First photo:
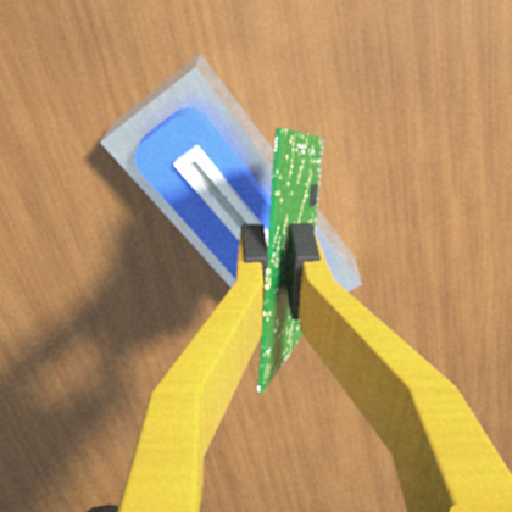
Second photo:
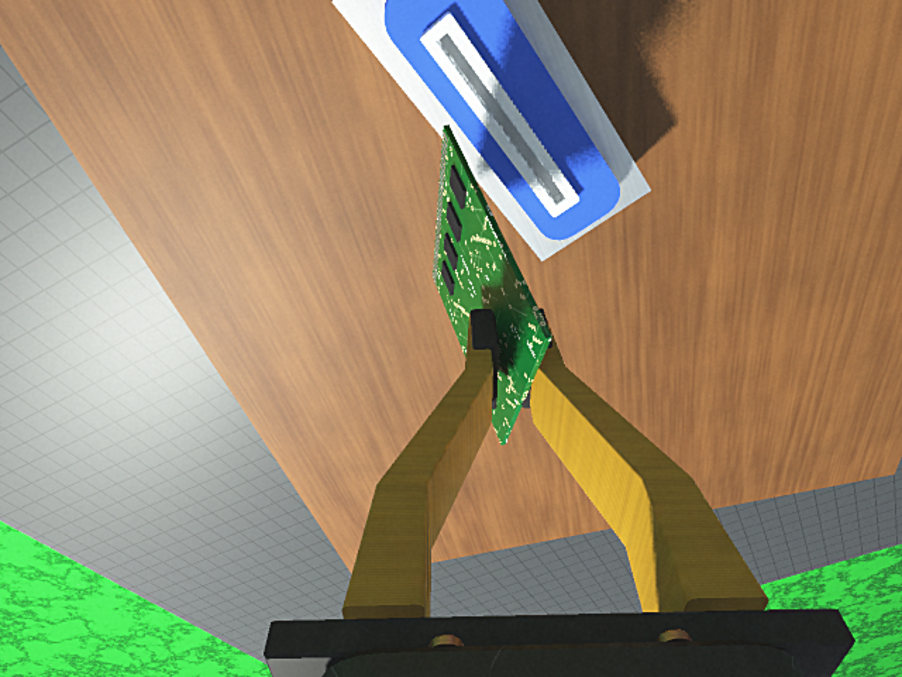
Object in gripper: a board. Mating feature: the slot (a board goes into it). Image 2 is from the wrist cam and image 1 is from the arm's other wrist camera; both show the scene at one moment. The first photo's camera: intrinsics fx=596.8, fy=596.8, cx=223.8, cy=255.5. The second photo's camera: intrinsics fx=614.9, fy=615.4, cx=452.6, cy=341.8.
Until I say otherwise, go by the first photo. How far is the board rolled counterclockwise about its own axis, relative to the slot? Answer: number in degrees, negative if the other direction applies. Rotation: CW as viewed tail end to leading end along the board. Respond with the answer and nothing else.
-37
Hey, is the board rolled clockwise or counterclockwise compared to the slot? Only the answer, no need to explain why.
clockwise
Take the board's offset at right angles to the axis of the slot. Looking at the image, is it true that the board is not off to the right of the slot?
No
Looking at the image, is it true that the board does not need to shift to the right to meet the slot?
Yes
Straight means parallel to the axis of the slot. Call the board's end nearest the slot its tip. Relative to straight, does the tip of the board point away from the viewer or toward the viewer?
away
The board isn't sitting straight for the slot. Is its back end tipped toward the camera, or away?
Toward
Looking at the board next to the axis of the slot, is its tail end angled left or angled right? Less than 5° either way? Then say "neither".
left
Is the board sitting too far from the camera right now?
No
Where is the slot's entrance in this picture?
(244,227)
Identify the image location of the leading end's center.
(313,234)
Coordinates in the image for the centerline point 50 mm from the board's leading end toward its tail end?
(283,255)
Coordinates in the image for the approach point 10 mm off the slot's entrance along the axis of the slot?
(244,239)
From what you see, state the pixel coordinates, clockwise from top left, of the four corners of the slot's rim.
(187,166), (194,160), (296,282), (289,286)
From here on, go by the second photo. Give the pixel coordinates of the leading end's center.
(439,212)
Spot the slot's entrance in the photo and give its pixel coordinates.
(507,127)
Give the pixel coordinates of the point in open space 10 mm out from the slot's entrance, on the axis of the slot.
(512,138)
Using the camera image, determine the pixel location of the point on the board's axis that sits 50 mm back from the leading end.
(498,346)
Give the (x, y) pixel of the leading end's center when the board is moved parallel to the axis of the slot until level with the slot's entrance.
(434,169)
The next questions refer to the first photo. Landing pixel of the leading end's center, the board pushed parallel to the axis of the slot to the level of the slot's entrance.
(307,197)
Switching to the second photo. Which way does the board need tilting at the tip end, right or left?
Right
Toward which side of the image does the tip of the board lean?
Left
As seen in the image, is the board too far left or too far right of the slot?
Too far left
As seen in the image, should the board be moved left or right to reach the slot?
Right
